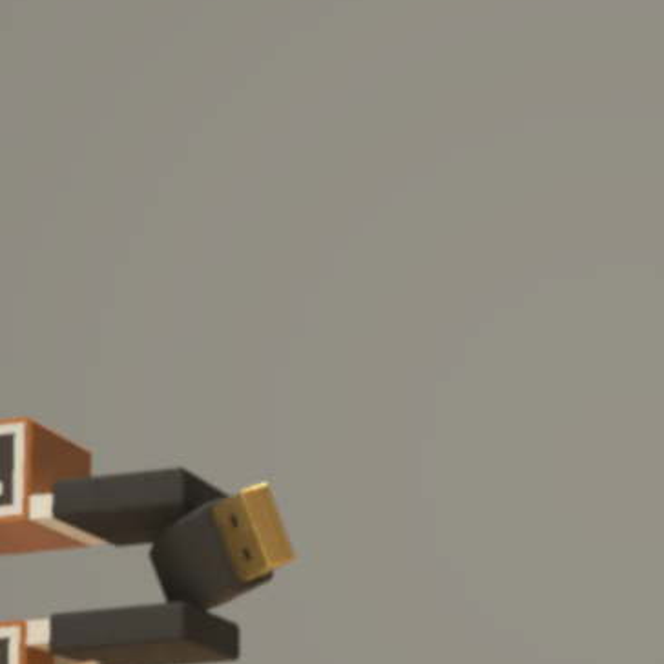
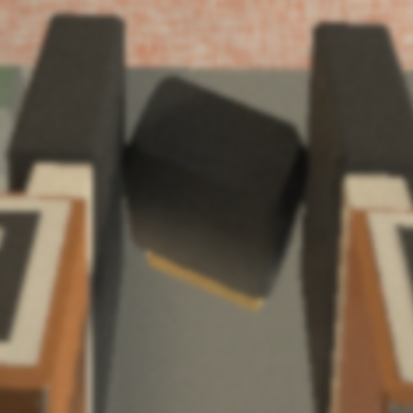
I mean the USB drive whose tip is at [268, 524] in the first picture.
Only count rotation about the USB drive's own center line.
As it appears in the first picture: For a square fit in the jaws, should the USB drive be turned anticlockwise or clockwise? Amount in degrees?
21.3° clockwise

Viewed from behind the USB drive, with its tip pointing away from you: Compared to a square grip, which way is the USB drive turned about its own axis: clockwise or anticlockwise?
clockwise

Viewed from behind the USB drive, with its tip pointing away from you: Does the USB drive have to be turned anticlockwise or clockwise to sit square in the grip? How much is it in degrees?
21.3° anticlockwise

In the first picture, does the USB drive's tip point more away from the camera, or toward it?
toward

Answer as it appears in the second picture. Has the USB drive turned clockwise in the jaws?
yes
